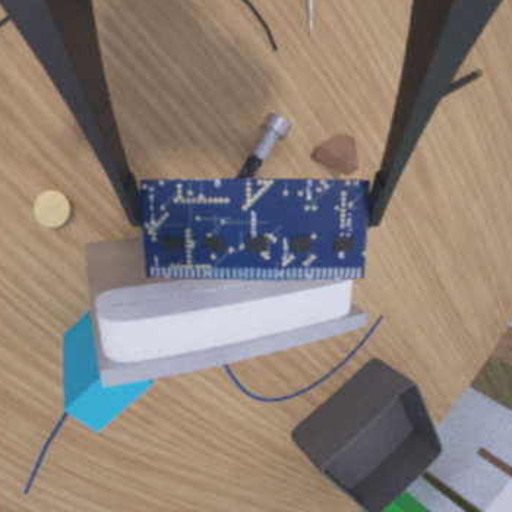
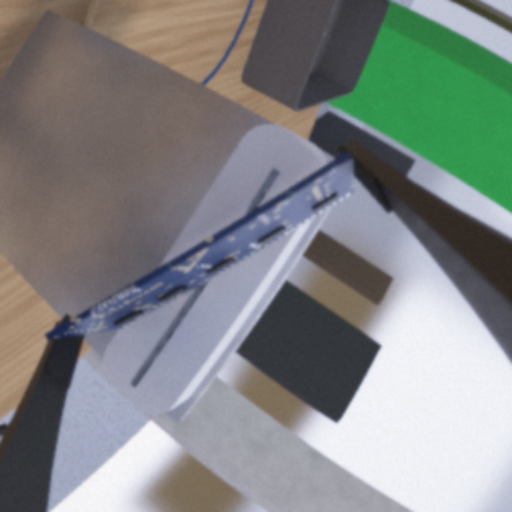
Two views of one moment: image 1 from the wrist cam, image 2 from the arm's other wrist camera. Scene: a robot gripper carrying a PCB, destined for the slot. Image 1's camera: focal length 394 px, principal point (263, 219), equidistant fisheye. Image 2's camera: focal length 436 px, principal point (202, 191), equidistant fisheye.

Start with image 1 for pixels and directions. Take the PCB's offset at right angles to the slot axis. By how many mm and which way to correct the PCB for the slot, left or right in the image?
10.6 mm left

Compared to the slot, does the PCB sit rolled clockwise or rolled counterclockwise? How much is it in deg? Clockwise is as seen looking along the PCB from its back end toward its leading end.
clockwise, 26.3 degrees

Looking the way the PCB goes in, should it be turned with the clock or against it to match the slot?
Against it
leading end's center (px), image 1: (254, 279)
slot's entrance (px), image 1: (223, 288)
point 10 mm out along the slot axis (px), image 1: (222, 260)
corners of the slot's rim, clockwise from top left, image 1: (113, 303), (313, 271), (316, 273), (114, 306)
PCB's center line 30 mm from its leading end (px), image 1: (254, 190)
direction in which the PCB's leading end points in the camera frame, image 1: [0.00, 0.98, 0.20]
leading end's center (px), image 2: (229, 264)
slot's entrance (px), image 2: (201, 285)
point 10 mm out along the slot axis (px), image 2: (187, 285)
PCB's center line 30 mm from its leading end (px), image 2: (186, 260)
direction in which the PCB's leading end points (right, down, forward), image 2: [0.34, 0.19, 0.92]
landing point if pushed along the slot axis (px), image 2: (233, 265)
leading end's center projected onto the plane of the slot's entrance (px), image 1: (254, 288)

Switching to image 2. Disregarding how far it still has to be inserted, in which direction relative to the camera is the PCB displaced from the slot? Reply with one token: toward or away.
toward

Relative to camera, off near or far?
Near
